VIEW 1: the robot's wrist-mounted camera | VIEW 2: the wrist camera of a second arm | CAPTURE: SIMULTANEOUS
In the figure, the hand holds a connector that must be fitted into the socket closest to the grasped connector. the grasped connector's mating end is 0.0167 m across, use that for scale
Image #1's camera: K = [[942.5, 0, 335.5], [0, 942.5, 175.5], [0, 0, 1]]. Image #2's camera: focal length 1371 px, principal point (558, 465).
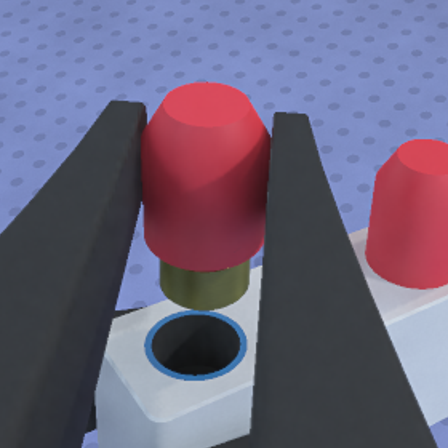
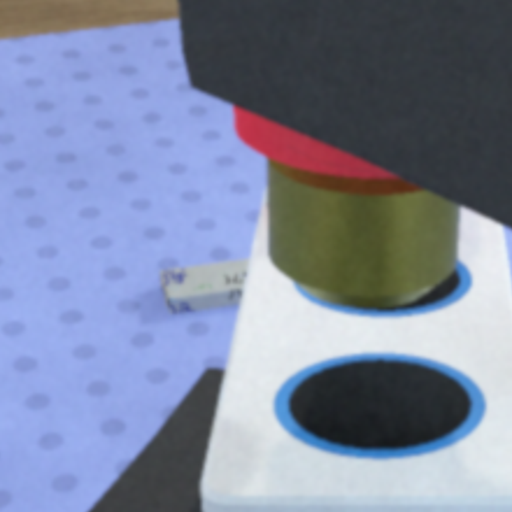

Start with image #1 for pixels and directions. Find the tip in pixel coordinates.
(204, 289)
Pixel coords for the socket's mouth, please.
(196, 343)
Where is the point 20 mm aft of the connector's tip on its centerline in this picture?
(205, 204)
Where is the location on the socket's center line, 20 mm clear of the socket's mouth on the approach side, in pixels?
(197, 261)
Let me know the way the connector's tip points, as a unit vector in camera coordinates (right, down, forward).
[-0.09, 0.81, 0.57]
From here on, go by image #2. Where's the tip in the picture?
(363, 278)
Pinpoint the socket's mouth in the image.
(380, 402)
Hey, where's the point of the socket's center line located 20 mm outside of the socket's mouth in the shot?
(379, 198)
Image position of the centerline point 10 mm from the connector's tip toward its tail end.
(365, 172)
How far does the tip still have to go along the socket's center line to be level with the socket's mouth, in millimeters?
11 mm
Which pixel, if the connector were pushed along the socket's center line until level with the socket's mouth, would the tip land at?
(364, 389)
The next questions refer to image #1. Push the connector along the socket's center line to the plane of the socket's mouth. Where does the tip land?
(203, 334)
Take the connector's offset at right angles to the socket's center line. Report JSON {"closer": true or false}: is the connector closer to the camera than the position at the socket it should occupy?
{"closer": false}
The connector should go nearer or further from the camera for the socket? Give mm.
Nearer, 3 mm.
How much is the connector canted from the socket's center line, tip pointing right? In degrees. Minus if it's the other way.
0
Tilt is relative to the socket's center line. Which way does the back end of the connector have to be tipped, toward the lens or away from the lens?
Away from the lens
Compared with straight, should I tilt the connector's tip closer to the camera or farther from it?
Closer to the camera.
